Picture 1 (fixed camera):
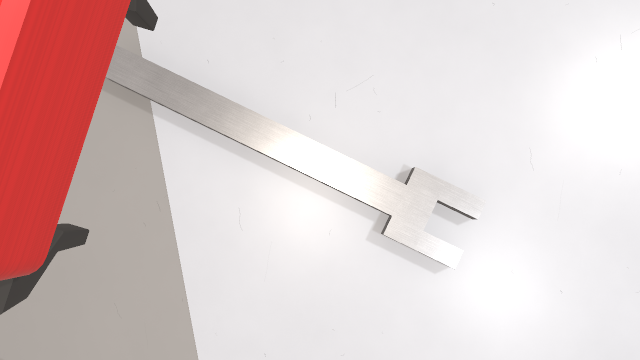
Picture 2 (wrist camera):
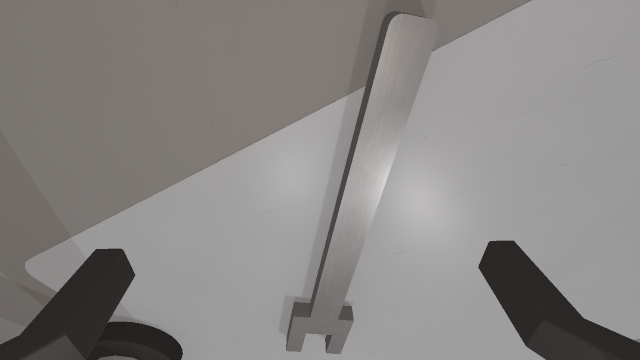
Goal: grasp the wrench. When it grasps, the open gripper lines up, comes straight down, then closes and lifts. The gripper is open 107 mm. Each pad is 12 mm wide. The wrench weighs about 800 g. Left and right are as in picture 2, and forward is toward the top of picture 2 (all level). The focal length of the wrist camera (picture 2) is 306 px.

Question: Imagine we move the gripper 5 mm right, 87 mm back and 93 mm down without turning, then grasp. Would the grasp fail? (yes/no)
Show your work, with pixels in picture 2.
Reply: Open fingertips: (241, 246) and (391, 243)
Their height above the table: 7 mm
Way in: clear.
The fingers overlap it by 7 mm from their tips.
Width at the pads: 23 mm
Once gripped, the pads press on it head-on.
Weight: about 800 g
Center of mass: (342, 250), 6 mm horizontally from the middle of where it's gripped
The pads can hold that.
Answer: no

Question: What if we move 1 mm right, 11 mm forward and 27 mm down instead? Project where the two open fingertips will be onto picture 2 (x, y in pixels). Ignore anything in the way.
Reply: (159, 180) and (460, 176)

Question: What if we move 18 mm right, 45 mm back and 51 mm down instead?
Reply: (242, 245) and (445, 241)

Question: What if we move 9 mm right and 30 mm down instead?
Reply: (192, 201) and (469, 197)
